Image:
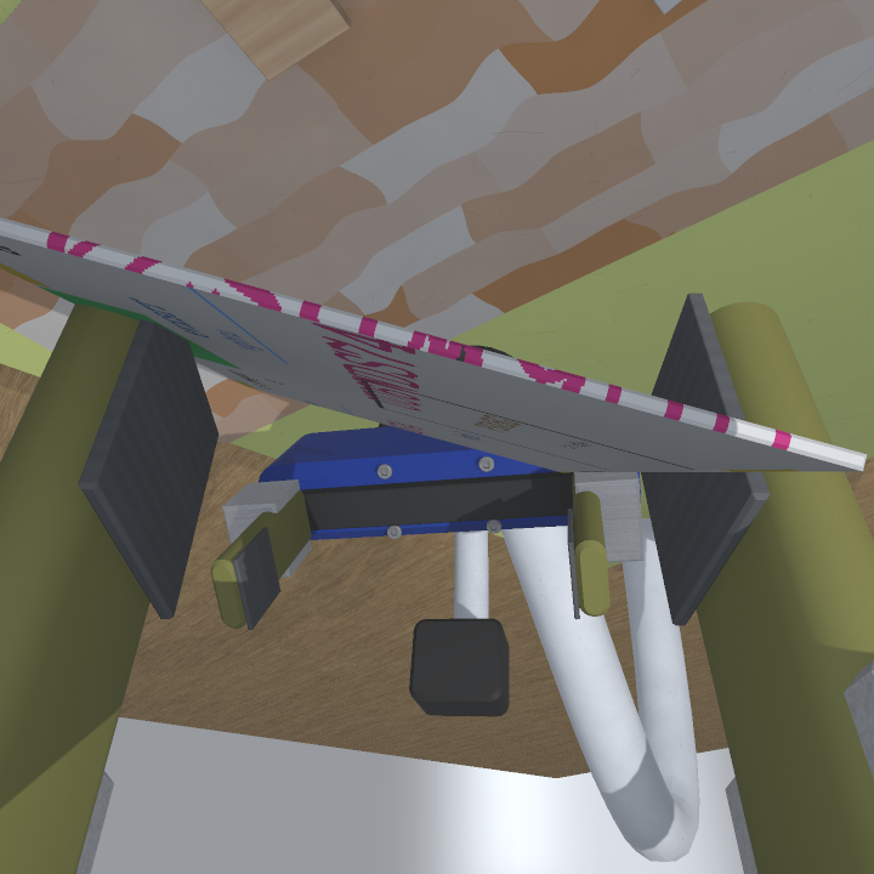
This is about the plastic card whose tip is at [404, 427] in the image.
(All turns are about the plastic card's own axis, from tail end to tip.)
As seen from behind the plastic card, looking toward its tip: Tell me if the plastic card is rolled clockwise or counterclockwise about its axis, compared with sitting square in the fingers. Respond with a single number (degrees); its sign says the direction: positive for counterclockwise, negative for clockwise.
-14

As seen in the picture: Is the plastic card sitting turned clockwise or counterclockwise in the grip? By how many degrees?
clockwise, 14°

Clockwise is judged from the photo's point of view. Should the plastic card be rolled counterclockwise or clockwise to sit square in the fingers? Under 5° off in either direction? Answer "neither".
counterclockwise

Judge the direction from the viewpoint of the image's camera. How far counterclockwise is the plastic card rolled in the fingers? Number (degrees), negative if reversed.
-14
